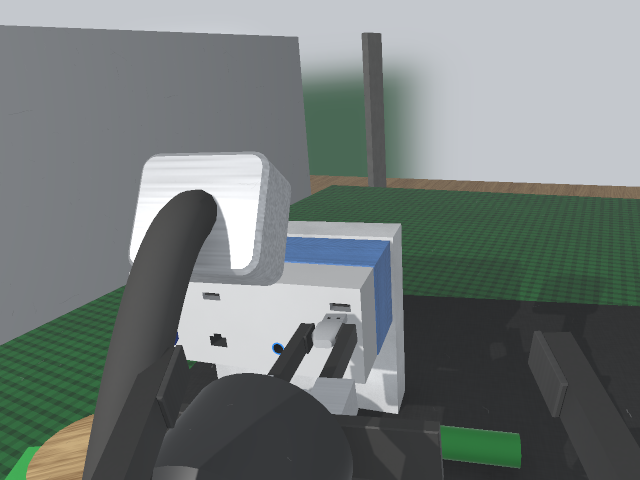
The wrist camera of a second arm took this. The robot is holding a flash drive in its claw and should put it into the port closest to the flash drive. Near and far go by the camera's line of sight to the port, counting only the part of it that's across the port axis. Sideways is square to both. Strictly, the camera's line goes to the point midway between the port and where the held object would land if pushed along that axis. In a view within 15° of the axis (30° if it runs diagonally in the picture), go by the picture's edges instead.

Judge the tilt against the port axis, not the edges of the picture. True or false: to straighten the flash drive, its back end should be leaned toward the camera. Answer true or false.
false

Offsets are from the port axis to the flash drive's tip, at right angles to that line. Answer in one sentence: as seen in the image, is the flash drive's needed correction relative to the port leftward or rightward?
Its needed correction is leftward.

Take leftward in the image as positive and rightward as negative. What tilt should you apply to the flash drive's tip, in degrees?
-2.3°

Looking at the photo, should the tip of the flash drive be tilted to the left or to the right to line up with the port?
To the right.

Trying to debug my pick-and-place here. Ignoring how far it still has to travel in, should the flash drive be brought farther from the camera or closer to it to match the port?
Closer

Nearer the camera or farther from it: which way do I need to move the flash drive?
Nearer the camera.
